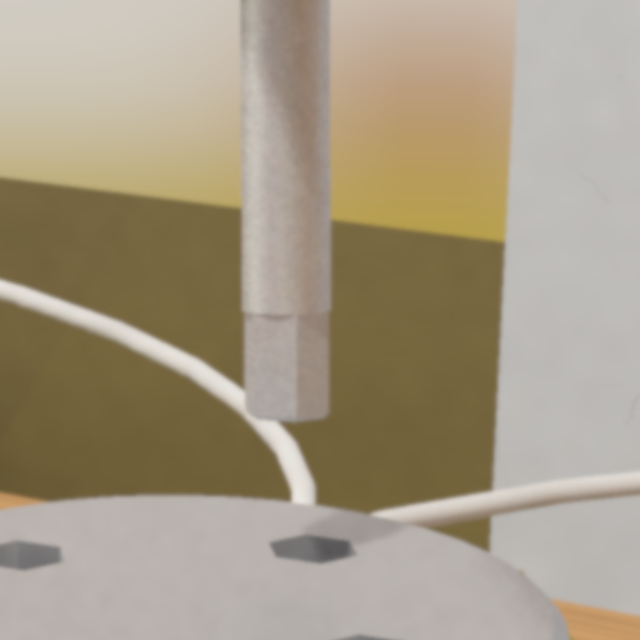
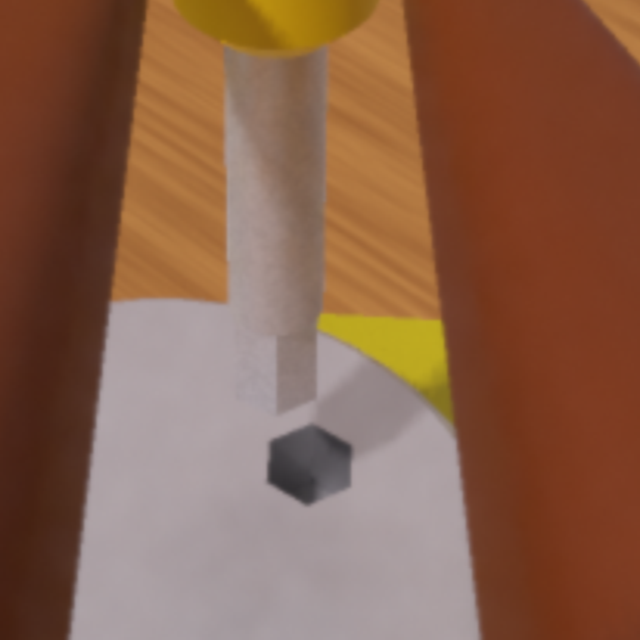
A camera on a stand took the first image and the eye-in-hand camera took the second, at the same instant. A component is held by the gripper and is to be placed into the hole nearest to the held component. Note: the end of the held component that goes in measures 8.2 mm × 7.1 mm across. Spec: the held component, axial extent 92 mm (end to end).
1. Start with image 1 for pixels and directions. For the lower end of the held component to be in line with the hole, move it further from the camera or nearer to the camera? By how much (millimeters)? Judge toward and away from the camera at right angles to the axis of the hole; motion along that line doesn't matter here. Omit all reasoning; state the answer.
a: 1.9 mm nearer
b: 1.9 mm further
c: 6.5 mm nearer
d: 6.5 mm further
b

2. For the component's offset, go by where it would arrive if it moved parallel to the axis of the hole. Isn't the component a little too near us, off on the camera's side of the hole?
Yes

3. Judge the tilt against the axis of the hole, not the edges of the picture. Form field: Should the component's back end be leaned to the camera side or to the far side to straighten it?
The back end should be leaned 8° to the camera side.

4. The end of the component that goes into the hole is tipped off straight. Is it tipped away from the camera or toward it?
toward

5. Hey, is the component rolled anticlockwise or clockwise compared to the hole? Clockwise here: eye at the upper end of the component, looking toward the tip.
anticlockwise

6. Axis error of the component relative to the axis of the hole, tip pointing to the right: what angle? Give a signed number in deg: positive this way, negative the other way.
2

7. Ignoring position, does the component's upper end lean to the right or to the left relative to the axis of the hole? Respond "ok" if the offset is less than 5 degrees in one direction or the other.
ok

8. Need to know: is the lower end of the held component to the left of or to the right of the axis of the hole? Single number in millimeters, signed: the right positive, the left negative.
-2.8

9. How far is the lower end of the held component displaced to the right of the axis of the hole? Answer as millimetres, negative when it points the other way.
-2.8
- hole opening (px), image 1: (312, 548)
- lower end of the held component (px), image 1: (287, 416)
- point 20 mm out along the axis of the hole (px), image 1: (319, 345)
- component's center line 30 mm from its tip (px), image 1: (285, 92)
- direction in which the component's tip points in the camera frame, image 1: [0.01, 0.99, 0.15]
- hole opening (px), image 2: (309, 463)
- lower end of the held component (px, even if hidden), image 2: (275, 385)
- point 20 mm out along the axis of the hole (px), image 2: (312, 328)
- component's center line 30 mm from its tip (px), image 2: (276, 117)
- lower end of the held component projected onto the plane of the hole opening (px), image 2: (275, 474)
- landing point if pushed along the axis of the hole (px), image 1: (283, 554)

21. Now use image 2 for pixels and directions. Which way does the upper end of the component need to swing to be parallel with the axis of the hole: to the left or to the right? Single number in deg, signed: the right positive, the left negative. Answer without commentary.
0
